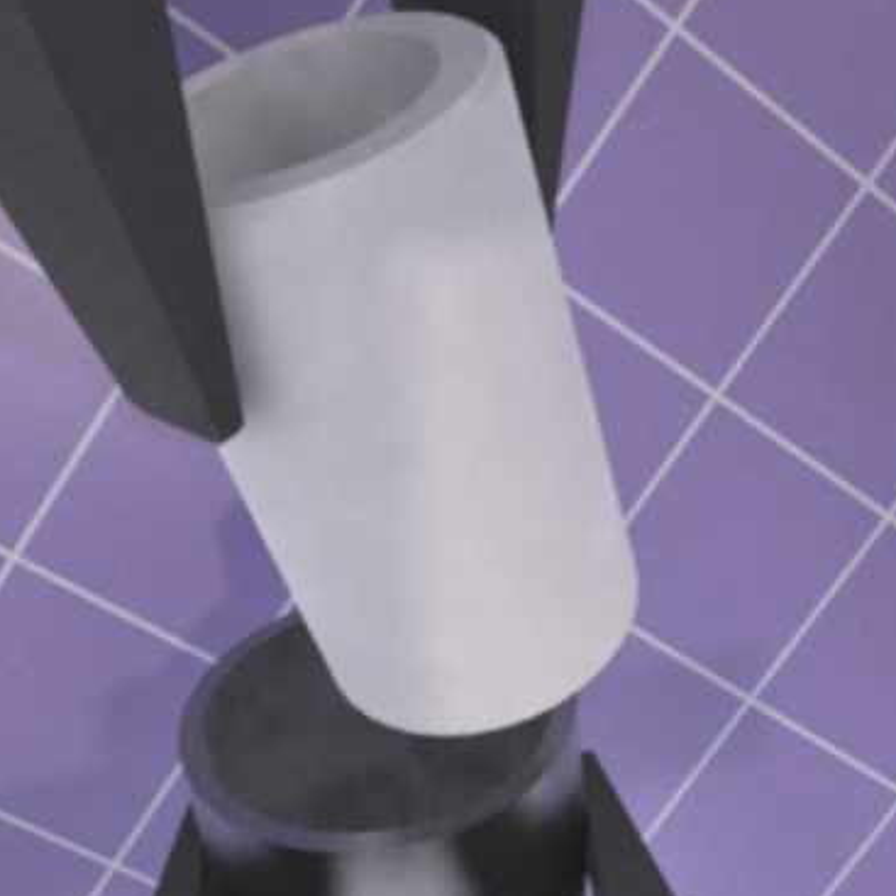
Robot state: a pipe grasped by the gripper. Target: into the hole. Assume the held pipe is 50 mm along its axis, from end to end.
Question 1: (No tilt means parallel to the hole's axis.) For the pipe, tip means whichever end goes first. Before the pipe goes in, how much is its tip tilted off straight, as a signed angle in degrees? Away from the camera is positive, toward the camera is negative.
+8°
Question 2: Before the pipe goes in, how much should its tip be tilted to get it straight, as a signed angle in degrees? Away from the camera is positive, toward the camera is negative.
-8°
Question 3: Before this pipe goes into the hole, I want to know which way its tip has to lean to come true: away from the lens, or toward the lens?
Toward the lens
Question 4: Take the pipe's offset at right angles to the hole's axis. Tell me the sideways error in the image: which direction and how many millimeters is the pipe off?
Right, 10.7 mm
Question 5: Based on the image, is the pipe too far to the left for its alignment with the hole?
No
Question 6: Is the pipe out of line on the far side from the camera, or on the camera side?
On the camera side, 2.3 mm.
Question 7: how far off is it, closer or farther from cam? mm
closer, 2.3 mm
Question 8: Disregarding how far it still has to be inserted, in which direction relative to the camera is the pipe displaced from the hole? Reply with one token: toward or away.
toward
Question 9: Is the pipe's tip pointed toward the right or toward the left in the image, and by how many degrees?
Toward the right, 11°
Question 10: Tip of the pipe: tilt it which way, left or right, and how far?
11° to the left
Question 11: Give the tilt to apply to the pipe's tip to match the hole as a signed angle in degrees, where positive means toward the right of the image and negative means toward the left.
-11°
